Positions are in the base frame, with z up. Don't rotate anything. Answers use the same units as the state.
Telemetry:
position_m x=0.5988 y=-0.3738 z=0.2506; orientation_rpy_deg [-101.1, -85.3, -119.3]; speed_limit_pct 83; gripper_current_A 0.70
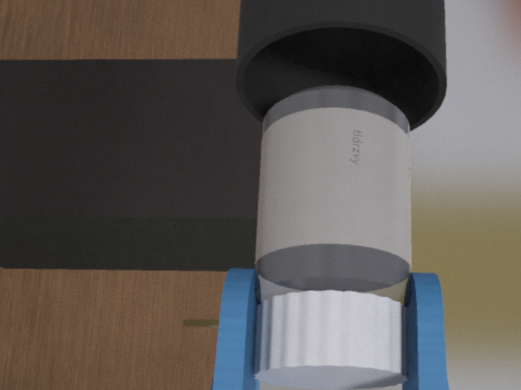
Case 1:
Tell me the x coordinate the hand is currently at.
0.5988
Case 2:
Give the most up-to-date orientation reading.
[-101.1, -85.3, -119.3]
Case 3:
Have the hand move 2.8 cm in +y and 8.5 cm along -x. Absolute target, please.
x=0.5138 y=-0.3458 z=0.2506
